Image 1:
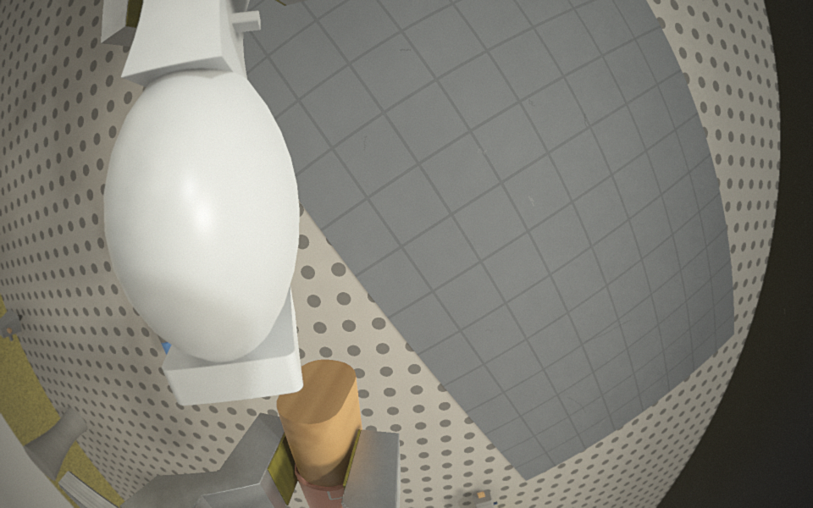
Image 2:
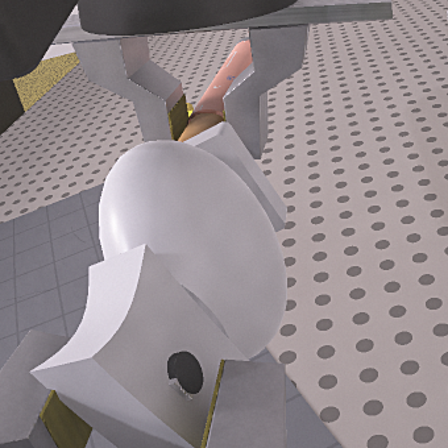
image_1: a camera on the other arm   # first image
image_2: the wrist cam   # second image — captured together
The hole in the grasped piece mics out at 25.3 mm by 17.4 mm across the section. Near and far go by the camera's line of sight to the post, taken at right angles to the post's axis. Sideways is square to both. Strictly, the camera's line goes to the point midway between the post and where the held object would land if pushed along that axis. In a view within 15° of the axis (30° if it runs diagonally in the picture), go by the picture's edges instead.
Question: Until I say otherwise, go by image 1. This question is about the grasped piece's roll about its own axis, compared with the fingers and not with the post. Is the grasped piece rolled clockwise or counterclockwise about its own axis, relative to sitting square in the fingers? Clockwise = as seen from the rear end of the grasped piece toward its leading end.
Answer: counterclockwise

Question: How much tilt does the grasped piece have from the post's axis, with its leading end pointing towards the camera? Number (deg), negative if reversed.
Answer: 1

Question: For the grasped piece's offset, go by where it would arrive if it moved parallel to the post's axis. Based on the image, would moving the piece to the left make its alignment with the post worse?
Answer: Yes

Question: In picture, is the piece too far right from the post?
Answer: No

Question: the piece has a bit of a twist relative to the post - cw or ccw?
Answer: ccw
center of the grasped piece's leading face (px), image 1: (243, 351)
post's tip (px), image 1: (317, 388)
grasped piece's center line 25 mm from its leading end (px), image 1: (216, 240)
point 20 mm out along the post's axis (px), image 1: (304, 315)
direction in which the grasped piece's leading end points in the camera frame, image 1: [0.03, 0.95, 0.32]
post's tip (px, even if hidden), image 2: (192, 180)
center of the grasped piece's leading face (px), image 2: (222, 184)
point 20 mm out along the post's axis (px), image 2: (174, 216)
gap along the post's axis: 13.1 mm
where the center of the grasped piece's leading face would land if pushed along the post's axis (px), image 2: (231, 161)
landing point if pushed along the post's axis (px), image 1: (257, 396)
